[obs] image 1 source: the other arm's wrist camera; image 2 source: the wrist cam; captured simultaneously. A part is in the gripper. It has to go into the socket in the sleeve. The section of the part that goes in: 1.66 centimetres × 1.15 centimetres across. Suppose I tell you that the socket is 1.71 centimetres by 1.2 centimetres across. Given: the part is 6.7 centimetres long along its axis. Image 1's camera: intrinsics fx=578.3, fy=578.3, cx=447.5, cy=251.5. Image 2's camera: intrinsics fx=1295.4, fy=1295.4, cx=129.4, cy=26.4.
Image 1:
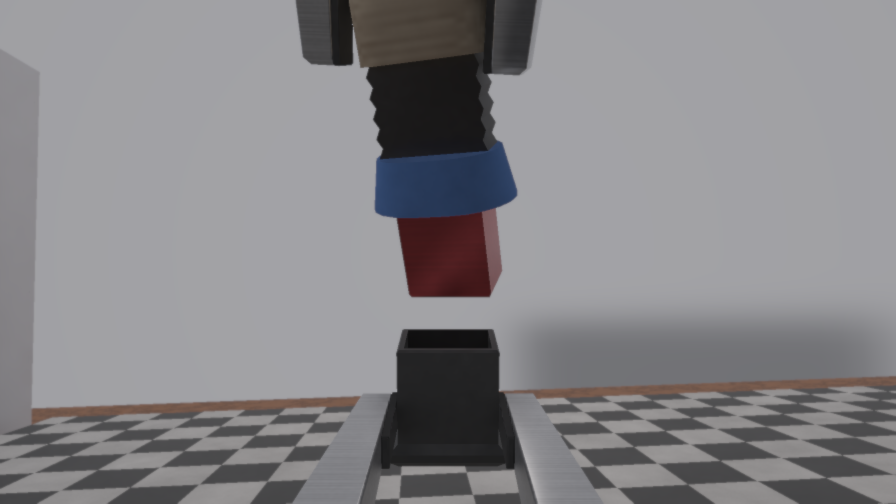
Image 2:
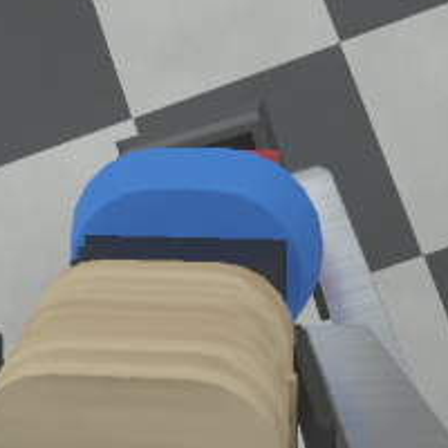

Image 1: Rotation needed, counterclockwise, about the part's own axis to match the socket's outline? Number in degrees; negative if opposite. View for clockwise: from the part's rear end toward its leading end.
16.3

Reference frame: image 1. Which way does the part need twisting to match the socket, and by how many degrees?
Counterclockwise, 16.3°

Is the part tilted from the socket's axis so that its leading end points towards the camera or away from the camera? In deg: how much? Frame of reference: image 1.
Away, 10.4°

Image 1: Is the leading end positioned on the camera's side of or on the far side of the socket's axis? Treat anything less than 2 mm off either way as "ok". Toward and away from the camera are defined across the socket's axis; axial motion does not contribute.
ok
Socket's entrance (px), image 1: (448, 338)
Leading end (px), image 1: (457, 286)
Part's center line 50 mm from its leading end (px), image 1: (422, 22)
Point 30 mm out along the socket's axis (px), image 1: (448, 191)
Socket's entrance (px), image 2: (201, 193)
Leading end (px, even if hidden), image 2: (211, 192)
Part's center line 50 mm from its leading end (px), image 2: (154, 377)
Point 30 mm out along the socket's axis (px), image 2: (192, 224)
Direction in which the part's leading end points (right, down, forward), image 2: [0.16, -0.19, 0.97]
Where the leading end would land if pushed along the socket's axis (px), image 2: (213, 183)
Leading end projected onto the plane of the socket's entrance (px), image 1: (457, 337)

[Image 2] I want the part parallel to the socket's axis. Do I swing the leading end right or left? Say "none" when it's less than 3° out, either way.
Left

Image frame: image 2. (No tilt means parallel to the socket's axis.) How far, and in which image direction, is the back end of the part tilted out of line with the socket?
4.0° to the left
